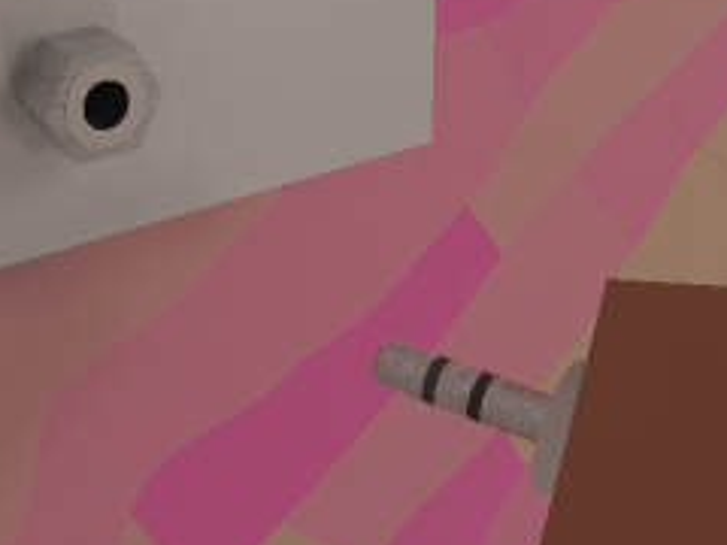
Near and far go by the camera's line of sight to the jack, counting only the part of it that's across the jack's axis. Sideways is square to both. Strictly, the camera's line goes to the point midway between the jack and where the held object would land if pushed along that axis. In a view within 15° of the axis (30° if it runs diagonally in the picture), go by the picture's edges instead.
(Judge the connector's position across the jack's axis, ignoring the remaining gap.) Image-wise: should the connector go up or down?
Up
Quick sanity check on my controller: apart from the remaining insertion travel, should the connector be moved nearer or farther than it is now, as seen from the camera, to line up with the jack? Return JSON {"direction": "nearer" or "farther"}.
{"direction": "nearer"}
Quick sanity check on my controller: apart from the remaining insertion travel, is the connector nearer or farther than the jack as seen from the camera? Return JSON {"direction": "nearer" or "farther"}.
{"direction": "farther"}
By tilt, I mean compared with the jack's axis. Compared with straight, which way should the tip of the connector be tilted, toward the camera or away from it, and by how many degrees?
Away from the camera, 21°
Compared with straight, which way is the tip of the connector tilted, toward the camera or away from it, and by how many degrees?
Toward the camera, 21°
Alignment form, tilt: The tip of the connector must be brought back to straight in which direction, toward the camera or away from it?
The tip must be brought back 21° away from the camera.
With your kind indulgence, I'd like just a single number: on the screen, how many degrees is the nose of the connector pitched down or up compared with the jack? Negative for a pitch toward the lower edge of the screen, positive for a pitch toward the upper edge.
-12°
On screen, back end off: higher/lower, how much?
Higher, 12°
